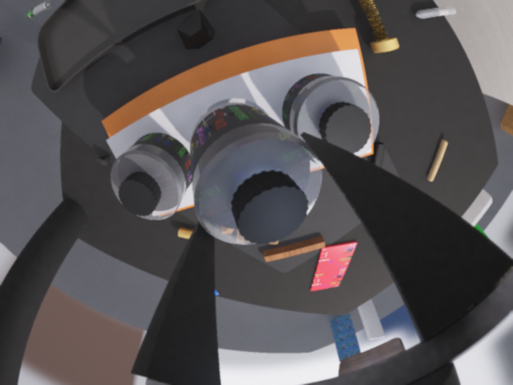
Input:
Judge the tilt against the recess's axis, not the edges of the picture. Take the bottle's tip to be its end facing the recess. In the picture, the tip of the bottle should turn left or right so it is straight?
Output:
right
